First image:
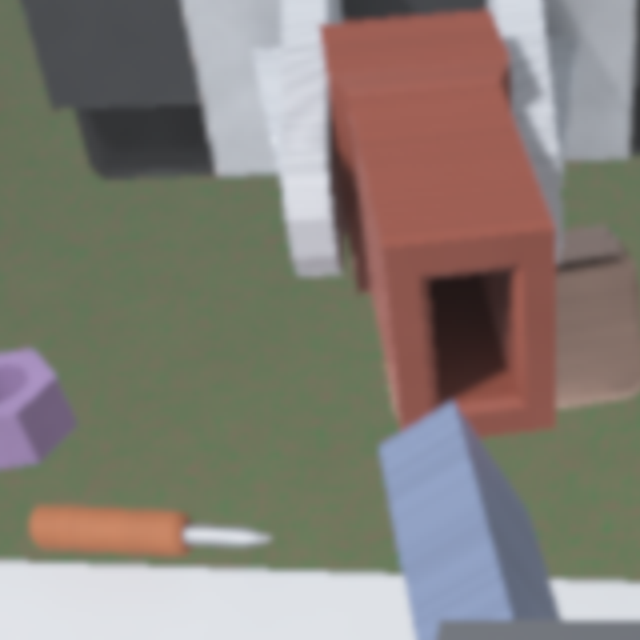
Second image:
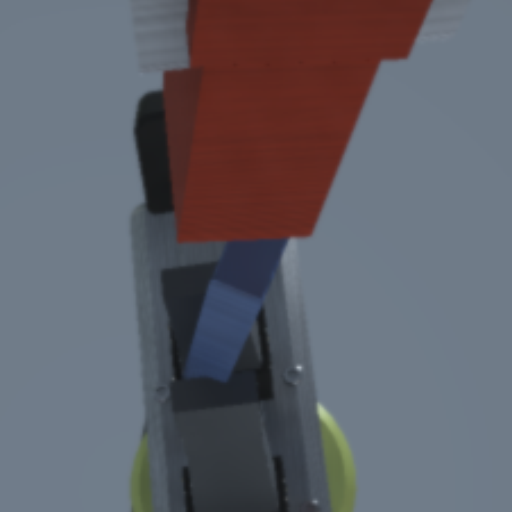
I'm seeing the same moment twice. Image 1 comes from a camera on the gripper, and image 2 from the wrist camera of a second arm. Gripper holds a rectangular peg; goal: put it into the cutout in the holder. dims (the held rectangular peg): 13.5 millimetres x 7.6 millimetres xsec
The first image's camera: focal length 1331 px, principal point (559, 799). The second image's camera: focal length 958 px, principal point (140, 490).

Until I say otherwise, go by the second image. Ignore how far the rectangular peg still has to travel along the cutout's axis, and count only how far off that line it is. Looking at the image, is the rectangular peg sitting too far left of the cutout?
No
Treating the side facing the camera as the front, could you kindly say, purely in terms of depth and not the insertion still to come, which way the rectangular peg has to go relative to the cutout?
Toward the back
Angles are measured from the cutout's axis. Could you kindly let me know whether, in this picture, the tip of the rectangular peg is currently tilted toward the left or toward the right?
The tip is tilted toward the right.
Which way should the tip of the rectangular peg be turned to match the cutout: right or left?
Left
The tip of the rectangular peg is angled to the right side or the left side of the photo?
It is angled to the right side.
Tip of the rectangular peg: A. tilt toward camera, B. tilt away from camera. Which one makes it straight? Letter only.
B
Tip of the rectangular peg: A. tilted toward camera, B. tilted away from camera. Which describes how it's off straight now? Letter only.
A
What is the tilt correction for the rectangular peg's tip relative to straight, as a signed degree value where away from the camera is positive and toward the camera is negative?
+6.1°
